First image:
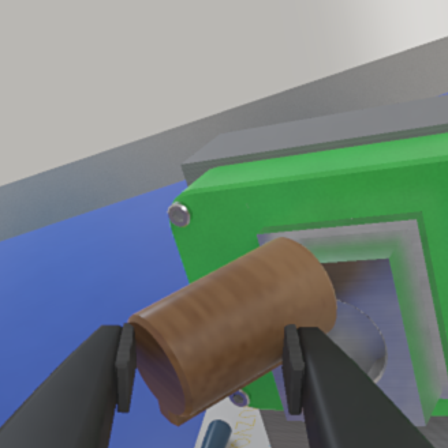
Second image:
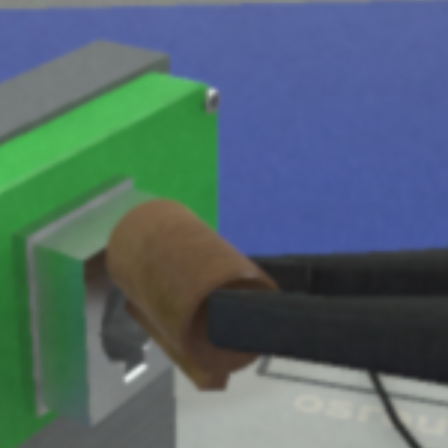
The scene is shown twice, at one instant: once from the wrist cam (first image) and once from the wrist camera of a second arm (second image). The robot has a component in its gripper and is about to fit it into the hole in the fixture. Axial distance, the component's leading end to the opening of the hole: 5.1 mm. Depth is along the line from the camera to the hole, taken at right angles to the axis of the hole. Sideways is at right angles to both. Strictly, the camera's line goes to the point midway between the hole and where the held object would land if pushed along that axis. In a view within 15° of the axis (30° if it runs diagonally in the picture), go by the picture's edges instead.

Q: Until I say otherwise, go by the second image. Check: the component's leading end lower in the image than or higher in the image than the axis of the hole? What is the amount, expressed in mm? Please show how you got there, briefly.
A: Leading end at [151, 245], hole at [134, 313]
Gap along the axis ≈ 5.1 mm
Pushed straight in, it lands at [132, 239]
Its miss has a component of 69.0 px toward the top of the picture
Scale that way ≈ 4.55 px/mm
Offset = 69.0 / 4.55 = 15.2 mm
=> Higher, 15.2 mm
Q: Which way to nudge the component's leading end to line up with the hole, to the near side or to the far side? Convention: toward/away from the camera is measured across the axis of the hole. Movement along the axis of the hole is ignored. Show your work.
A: The second image: leading end at [151, 245], hole at [134, 313]
The first image: leading end at [303, 284], hole at [333, 347]
Let g be the gap along the axis, d the offset away from the second image's camera, and s the offset downward in the second image
s ≈ -15.1 mm
In the second image it looks -1.4 mm out along the axis: 0.85 g + 0.52 d + 0.02 s = -1.4
In the first image it looks -12.3 mm across the axis (right is positive): 0.99 d + 0.12 s = -12.3
Solving: g = 5.2 mm, d = -10.6 mm
=> Far side
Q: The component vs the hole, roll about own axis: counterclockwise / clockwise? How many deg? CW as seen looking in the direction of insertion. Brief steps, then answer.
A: Across its leading end, its midline runs from [137, 295] to [165, 193]
Matched to the hole, that would run from [152, 294] to [150, 194]
So it's rolled about 17° clockwise
=> Clockwise, 17°
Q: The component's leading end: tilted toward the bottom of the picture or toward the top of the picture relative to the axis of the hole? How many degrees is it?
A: Up, 16°
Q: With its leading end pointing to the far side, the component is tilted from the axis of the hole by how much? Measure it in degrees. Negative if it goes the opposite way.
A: 24
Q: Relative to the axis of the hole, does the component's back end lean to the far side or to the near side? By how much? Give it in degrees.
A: Near side, 24°
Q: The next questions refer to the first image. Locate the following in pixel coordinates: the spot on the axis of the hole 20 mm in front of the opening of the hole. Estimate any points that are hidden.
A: [298, 397]
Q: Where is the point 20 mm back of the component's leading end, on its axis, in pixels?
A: [227, 327]
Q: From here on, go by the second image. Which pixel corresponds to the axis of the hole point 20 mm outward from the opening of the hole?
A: [210, 339]
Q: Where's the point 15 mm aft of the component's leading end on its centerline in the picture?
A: [182, 275]
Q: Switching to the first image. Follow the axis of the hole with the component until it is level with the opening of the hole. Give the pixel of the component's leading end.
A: [312, 273]
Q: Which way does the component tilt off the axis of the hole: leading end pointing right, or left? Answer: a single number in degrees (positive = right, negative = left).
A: 20
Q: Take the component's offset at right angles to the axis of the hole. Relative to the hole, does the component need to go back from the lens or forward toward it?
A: Back from the lens, 13.1 mm.
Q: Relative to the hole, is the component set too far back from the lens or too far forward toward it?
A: Too far forward toward the lens, 13.1 mm.
